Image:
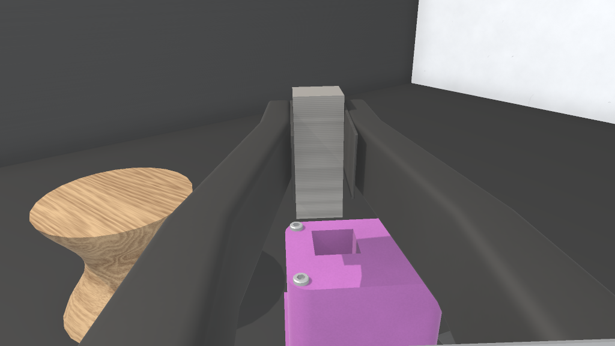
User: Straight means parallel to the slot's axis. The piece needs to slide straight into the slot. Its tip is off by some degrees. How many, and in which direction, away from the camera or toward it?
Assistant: 2 degrees, toward the camera.

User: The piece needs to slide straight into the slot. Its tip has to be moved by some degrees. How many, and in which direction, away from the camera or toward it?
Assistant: 2 degrees, away from the camera.

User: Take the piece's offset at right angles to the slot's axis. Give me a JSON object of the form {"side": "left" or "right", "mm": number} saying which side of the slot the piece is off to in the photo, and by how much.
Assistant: {"side": "left", "mm": 7.5}

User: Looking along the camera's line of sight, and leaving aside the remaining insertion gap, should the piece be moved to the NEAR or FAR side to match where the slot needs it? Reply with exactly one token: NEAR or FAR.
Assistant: FAR

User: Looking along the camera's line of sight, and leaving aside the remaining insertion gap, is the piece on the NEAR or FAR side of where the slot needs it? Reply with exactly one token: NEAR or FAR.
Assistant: NEAR

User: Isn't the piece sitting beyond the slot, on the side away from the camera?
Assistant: No
